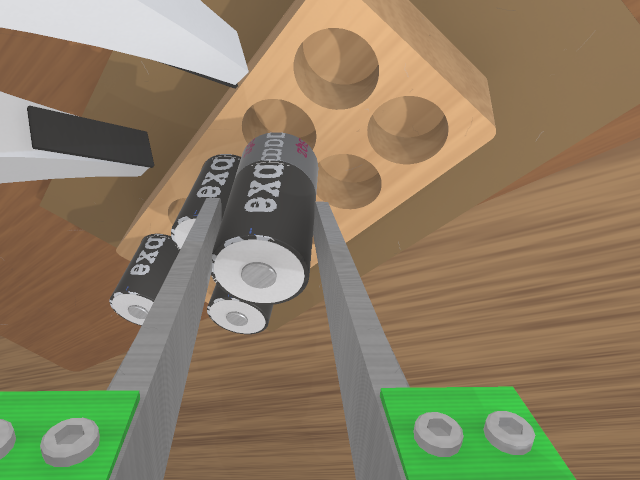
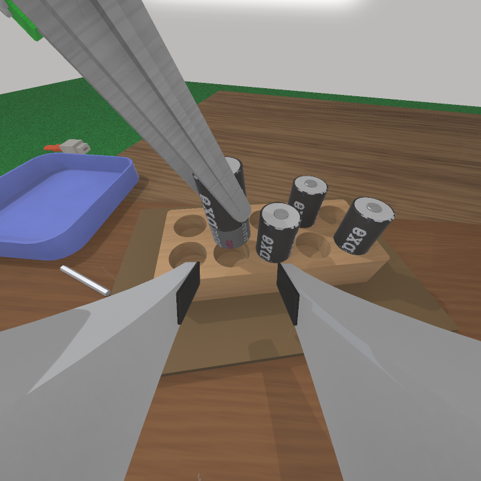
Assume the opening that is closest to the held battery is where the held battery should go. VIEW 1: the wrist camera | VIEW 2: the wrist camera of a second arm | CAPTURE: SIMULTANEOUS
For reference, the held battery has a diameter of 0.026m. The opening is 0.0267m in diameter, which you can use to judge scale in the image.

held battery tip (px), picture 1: (279, 166)
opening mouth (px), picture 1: (278, 133)
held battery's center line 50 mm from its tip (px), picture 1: (259, 273)
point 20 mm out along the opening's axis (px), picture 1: (265, 168)
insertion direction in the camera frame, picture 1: [0.15, -0.72, 0.68]
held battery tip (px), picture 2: (232, 234)
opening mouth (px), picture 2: (231, 251)
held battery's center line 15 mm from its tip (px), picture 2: (228, 218)
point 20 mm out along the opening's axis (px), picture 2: (231, 233)
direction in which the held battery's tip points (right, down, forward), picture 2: [0.11, 0.68, 0.72]
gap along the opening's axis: 13.5 mm
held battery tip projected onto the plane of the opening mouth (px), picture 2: (232, 246)
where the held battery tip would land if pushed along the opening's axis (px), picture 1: (287, 142)
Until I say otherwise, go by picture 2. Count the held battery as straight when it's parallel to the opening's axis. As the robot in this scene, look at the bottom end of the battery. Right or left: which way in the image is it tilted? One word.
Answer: right
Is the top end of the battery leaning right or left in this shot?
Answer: Left.
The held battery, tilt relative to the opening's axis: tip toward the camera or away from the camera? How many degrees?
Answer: toward, 1.5 deg
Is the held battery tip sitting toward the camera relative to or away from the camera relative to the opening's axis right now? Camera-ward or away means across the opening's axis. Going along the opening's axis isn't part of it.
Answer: away
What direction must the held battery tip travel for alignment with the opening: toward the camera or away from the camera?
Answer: toward
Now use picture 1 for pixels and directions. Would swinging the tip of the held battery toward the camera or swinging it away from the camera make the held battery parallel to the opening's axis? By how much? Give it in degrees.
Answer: toward, 6.4 deg
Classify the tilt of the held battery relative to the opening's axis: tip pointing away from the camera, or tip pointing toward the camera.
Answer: away
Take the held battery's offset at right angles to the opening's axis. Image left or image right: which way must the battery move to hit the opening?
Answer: Image left
